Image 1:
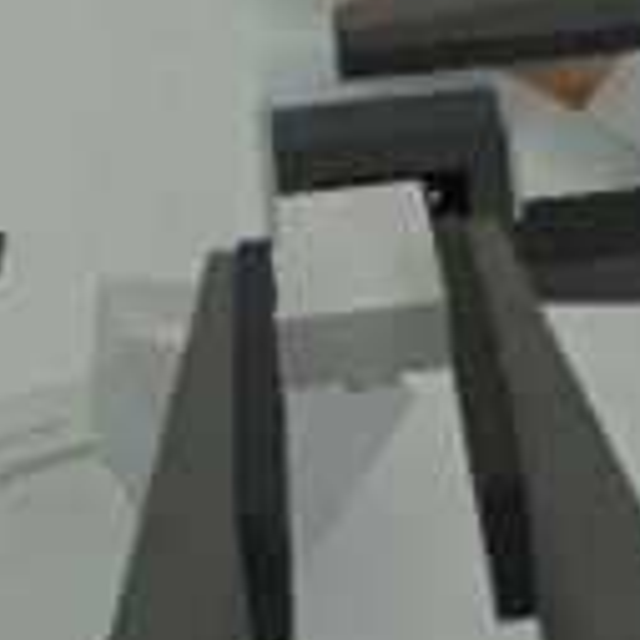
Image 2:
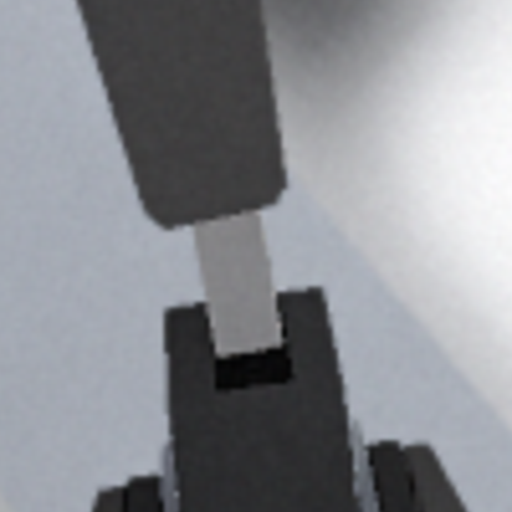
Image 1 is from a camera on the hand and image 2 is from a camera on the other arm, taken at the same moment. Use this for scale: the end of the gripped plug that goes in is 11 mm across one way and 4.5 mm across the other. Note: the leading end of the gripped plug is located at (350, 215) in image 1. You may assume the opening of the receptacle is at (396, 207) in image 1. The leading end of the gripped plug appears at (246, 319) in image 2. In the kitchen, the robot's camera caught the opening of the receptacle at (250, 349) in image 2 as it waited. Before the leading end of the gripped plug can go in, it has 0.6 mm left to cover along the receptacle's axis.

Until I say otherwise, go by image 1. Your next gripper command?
Swing the gripped plug's rear end 3 degrees closer to the camera, pivoting on its tip. Shift the gripped plug 3.6 mm right. Then guide it straight in.
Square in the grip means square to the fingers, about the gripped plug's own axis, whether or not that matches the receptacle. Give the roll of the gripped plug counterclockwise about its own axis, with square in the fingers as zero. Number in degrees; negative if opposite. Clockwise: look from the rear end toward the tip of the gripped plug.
0
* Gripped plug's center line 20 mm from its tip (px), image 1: (367, 334)
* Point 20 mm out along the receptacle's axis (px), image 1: (413, 309)
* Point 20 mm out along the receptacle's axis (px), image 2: (215, 69)
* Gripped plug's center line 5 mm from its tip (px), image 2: (234, 253)
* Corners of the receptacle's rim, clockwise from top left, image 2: (209, 319), (282, 309), (294, 381), (215, 392)
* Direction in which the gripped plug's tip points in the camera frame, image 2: [0.15, 0.95, 0.29]
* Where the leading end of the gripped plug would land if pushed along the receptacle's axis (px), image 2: (247, 327)
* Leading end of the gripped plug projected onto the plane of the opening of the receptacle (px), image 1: (350, 212)
